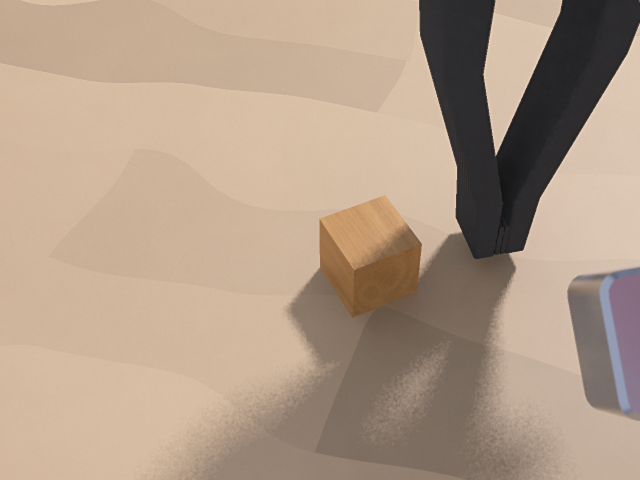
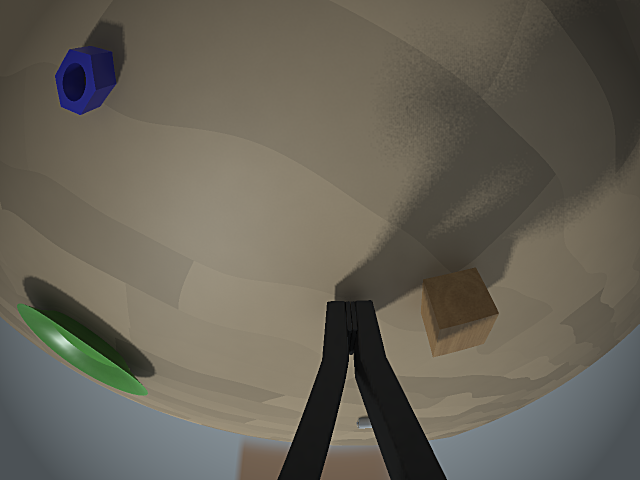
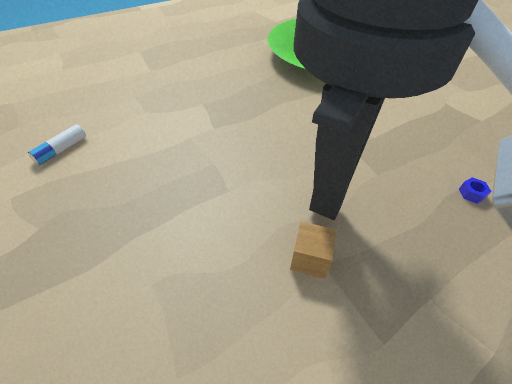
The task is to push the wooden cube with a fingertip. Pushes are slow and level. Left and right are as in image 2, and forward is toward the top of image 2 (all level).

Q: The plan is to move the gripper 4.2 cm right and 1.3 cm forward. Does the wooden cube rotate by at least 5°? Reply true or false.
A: true

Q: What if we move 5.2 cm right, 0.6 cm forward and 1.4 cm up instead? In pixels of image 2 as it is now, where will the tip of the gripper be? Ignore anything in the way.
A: (468, 326)

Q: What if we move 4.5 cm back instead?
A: (341, 358)
